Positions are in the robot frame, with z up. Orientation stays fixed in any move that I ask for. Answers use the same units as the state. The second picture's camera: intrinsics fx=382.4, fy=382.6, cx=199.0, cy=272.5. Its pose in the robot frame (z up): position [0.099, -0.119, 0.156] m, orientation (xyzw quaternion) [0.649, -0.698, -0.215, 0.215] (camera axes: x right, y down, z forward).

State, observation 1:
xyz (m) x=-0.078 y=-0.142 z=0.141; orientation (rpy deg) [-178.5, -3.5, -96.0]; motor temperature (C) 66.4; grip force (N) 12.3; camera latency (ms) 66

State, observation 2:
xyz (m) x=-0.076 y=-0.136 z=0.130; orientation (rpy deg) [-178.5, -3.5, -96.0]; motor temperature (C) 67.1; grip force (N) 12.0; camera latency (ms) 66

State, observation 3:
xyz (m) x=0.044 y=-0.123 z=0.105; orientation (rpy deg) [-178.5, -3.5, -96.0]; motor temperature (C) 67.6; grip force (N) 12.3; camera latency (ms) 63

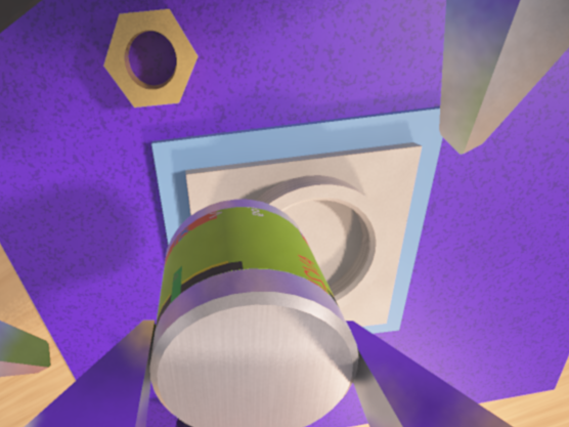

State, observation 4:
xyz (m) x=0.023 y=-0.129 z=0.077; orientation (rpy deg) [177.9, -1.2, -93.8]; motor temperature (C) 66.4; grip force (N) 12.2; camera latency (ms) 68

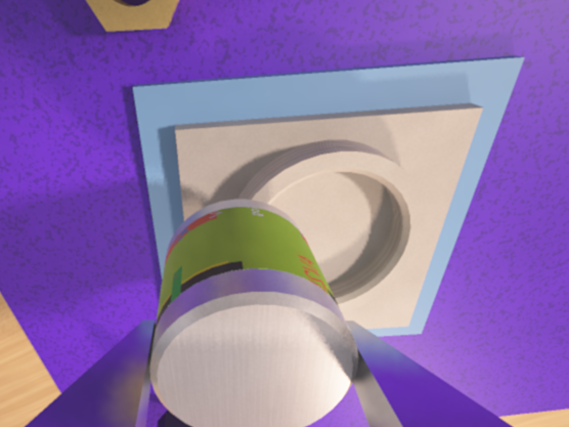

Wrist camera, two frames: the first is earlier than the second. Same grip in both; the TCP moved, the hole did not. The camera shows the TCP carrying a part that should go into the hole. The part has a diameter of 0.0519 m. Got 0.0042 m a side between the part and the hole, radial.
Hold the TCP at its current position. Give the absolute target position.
x=0.023 y=-0.129 z=0.077
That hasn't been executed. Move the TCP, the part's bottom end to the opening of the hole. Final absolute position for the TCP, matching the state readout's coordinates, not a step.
x=0.019 y=-0.167 z=0.064
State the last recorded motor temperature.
66.4 C
